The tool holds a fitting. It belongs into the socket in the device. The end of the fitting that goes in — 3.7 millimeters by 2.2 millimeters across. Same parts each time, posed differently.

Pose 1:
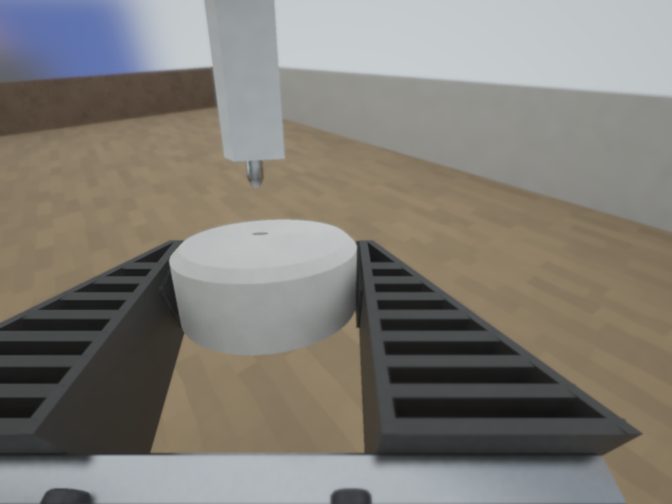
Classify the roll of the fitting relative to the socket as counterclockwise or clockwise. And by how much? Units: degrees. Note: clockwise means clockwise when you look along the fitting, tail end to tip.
26° counterclockwise
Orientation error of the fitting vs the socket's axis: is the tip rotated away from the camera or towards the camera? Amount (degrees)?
3° away
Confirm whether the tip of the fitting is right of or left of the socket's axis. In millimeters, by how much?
0.2 mm right

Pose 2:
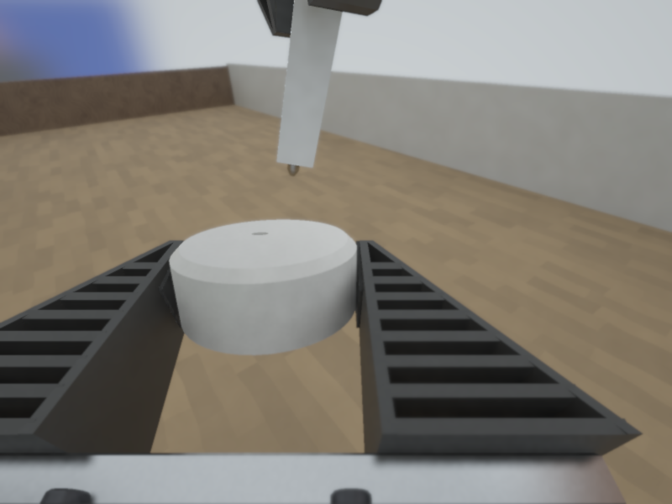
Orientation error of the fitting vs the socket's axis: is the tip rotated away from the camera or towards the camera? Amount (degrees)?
25° away
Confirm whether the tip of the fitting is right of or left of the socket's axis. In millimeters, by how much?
9.5 mm right

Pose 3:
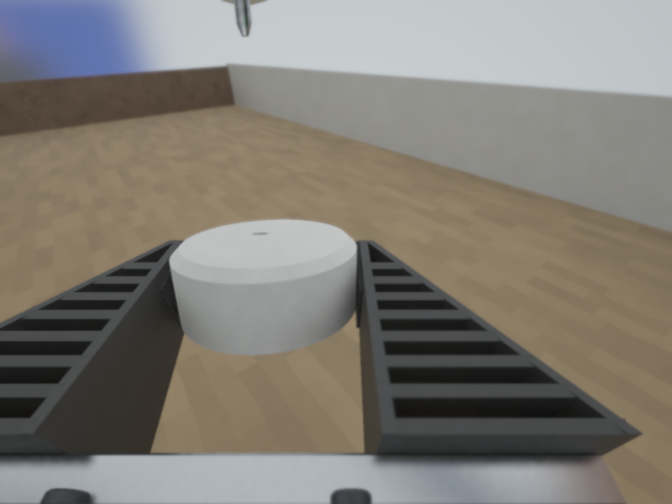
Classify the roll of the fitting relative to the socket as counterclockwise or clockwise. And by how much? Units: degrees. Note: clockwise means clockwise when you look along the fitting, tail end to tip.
37° clockwise
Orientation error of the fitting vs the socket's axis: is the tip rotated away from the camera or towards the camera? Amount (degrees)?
4° away
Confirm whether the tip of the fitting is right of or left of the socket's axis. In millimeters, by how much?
0.6 mm right

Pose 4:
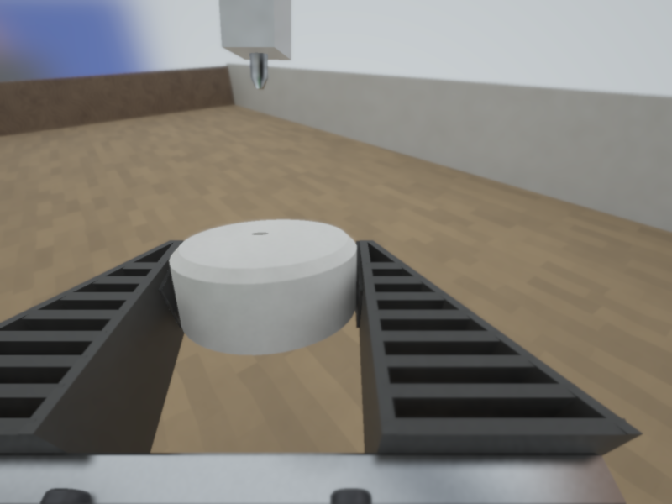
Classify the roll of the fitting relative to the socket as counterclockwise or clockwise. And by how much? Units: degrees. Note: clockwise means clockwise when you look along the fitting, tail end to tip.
12° clockwise
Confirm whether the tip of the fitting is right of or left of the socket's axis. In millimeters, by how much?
2.5 mm right
